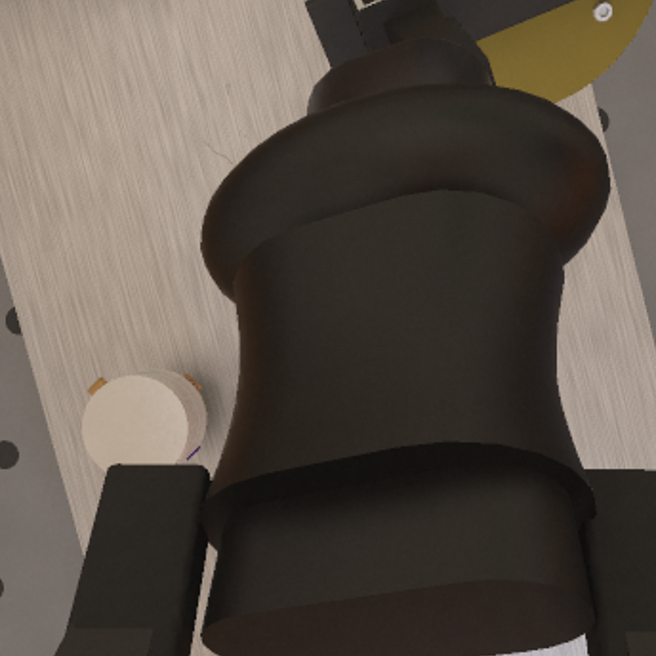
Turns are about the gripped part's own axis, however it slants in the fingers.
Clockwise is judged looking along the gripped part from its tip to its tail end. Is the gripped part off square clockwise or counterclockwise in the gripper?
Clockwise
